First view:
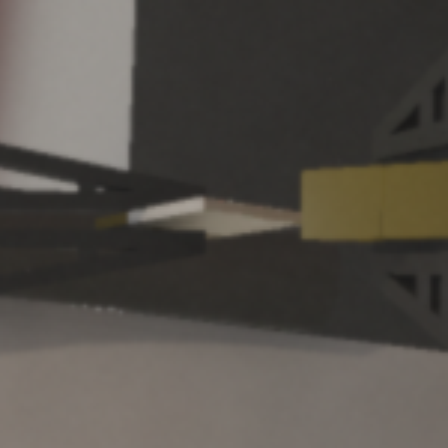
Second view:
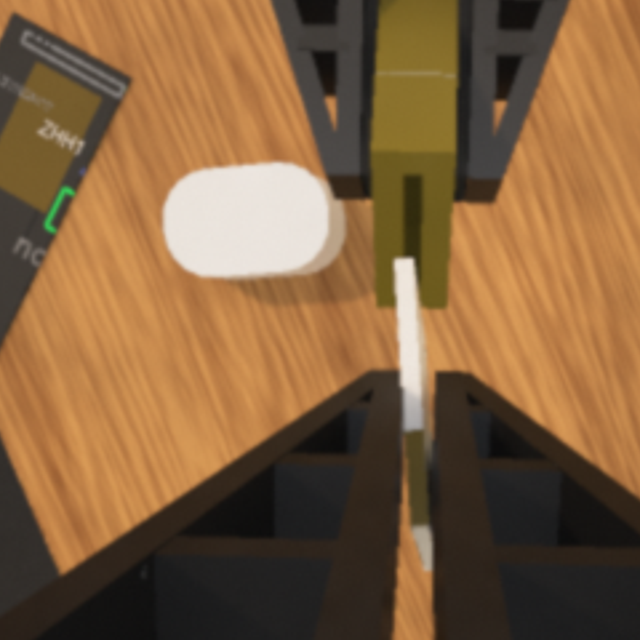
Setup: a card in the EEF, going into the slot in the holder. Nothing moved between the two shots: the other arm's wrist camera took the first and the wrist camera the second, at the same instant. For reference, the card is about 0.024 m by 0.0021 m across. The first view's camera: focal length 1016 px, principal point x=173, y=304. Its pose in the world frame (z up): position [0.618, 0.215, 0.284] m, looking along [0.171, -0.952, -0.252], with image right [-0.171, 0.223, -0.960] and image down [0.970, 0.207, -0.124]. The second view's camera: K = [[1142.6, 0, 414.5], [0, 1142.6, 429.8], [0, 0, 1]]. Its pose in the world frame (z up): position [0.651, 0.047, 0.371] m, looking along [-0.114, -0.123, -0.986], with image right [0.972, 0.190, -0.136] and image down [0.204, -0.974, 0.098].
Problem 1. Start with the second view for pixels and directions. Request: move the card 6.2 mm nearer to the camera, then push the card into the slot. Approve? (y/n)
No. That move goes the wrong way. Swing the card's back end 5 deg to the left and 12 deg nearer to the camera, pivoting on its leading end. Turn it 5 deg clockwise, as seen from its back end. Shift the card 6.2 mm further from the camera. Then push it straight in.
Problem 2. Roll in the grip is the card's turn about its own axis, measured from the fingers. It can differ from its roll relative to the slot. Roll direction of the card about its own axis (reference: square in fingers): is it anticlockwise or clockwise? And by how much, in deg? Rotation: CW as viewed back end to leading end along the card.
anticlockwise, 4 deg
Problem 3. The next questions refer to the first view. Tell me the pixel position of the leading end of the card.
x=255, y=211
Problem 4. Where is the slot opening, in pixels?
x=353, y=209
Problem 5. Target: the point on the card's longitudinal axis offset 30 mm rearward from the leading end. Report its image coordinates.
x=151, y=229
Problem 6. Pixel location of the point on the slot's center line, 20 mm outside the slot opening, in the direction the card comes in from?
x=255, y=212
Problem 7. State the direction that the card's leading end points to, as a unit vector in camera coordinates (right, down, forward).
[0.63, -0.05, -0.78]
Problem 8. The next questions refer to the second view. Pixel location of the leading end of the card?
x=411, y=301
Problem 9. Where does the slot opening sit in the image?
x=412, y=236
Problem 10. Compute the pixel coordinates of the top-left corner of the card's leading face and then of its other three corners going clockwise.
x=394, y=258, x=412, y=257, x=425, y=337, x=409, y=339
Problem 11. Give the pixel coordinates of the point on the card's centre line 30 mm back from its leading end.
x=425, y=533
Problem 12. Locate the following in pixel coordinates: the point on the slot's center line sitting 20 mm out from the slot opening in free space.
x=408, y=356
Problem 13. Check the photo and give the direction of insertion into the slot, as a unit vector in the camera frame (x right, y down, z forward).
[0.02, -0.86, 0.51]
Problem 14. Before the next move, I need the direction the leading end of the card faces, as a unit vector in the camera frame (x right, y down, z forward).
[-0.06, -0.95, 0.32]
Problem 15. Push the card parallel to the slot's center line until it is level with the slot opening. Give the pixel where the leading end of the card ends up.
x=414, y=206
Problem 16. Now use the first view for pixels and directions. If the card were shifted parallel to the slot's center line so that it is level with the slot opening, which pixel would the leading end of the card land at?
x=334, y=208
